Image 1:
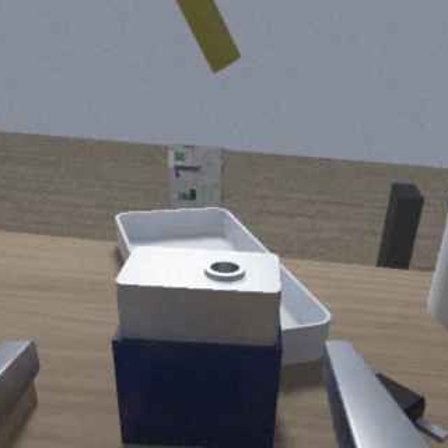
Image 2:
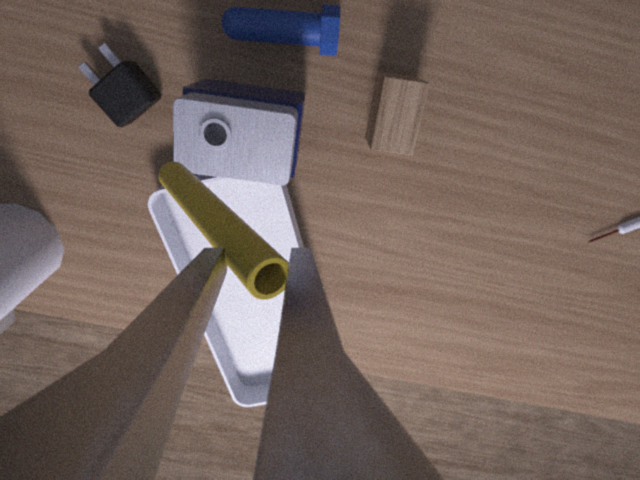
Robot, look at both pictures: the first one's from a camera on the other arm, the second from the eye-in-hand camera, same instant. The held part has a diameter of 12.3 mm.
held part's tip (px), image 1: (227, 64)
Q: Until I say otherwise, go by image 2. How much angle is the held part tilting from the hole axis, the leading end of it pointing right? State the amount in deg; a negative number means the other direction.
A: -31
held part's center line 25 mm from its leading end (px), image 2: (190, 193)
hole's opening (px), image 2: (215, 134)
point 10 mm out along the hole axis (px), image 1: (225, 246)
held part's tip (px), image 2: (173, 175)
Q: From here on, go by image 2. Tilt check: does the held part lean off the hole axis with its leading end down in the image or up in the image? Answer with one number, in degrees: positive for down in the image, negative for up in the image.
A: -1
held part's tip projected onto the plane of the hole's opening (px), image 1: (221, 267)
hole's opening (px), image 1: (224, 267)
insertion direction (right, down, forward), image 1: [-0.06, 0.86, 0.51]
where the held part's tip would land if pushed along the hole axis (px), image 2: (217, 134)
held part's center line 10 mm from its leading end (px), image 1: (213, 38)
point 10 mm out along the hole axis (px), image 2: (211, 138)
